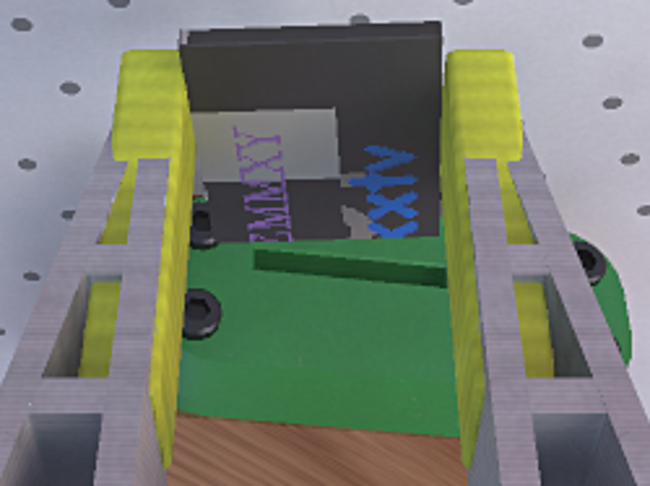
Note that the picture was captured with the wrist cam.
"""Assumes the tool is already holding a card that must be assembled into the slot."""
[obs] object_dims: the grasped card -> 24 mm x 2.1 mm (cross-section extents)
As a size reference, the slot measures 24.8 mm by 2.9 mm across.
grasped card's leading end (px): [326, 232]
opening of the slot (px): [350, 266]
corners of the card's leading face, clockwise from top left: [215, 227], [437, 220], [439, 237], [214, 244]
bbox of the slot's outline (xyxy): [253, 247, 447, 286]
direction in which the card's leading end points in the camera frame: [0.05, 0.72, 0.69]
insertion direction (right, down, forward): [-0.18, 0.69, 0.70]
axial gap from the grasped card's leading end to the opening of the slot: 24.4 mm
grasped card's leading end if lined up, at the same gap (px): [392, 154]
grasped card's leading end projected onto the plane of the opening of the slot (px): [289, 343]
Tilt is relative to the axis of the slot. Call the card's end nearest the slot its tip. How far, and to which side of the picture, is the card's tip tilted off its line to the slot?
13° to the right
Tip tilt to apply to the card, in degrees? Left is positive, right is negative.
+13°
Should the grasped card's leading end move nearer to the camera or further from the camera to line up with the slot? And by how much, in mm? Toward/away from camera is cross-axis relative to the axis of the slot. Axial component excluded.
further, 13.1 mm
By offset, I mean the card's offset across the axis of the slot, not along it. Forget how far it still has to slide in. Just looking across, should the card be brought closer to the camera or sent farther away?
farther away
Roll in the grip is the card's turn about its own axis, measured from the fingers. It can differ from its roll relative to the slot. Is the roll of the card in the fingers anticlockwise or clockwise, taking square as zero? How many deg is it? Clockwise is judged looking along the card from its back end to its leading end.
0 deg
